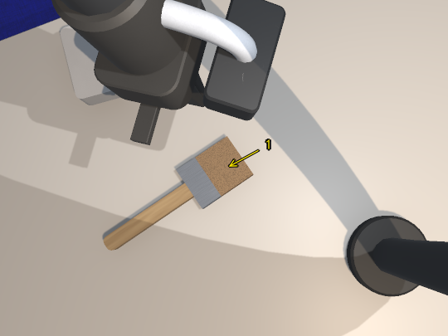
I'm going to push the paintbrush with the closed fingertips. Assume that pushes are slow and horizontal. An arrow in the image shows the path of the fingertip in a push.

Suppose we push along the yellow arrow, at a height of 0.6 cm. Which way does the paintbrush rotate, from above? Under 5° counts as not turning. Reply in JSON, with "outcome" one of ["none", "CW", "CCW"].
{"outcome": "none"}
